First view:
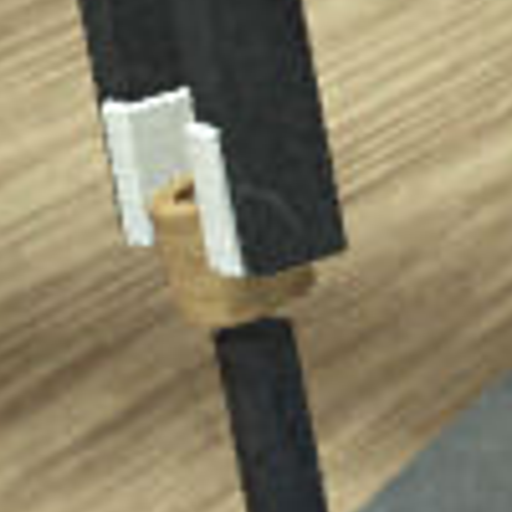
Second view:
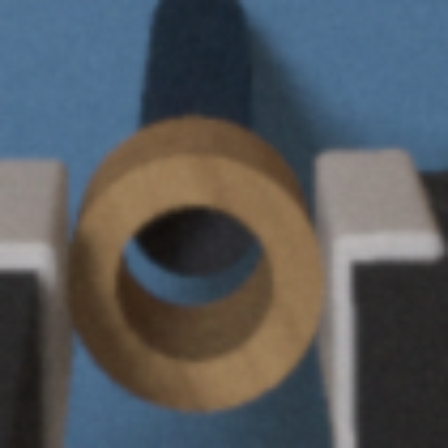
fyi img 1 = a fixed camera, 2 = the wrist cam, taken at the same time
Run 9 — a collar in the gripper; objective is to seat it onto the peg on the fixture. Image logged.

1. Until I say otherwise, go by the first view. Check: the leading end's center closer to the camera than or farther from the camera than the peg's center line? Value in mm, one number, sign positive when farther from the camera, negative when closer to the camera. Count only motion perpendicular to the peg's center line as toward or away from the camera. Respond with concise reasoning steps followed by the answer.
The first view: leading end at [249, 299], peg at [253, 329]
The second view: leading end at [193, 233], peg at [193, 213]
Let g be the gap along the axis, d the offset away from the first view's camera, and s the offset to the right in the first view
s ≈ 0.2 mm
In the first view it looks 3.8 mm out along the axis: 0.96 g + 0.28 d = 3.8
In the second view it looks 0.0 mm across the axis (right is positive): 0.94 d - 0.35 s = 0.0
Solving: g = 3.9 mm, d = 0.1 mm
=> +0.1

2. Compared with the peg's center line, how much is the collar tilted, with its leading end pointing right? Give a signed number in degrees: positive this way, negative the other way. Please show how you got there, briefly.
Leading end at [249, 299]
10 mm back along its center line: [226, 225]
If it were straight, that would be at [234, 222]
The difference has a component of 8.6 px left
At about 8.04 px/mm, that's 8.6 / 8.04 = 1.1 mm
Its tail end leans asin(1.1 / 10) = 6° that way, so its leading end points right
=> +6

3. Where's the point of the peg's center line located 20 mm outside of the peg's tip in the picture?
[224, 175]

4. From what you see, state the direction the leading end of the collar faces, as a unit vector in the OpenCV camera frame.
[0.29, 0.95, 0.16]

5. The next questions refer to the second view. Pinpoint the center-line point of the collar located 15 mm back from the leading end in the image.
[194, 282]

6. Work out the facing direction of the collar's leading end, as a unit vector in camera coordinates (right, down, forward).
[0.01, -0.03, 1.00]

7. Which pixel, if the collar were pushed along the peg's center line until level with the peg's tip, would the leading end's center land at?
[193, 217]

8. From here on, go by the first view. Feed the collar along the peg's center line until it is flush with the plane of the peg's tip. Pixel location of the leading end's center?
[255, 329]

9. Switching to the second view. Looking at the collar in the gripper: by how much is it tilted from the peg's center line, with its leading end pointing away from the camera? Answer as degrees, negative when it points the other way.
+6

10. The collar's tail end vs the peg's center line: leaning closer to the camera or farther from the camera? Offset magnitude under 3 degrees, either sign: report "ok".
closer
